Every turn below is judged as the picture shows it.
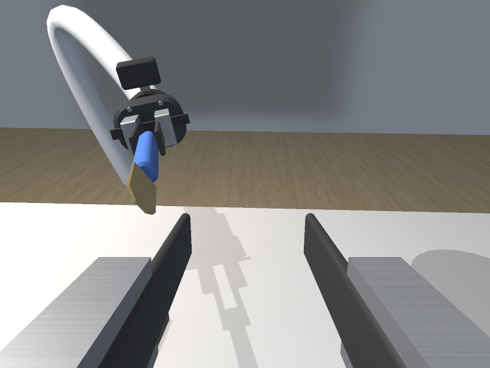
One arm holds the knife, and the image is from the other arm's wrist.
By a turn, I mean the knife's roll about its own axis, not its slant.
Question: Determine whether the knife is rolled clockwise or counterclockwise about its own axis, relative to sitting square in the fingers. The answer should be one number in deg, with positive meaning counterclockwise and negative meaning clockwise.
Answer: 22
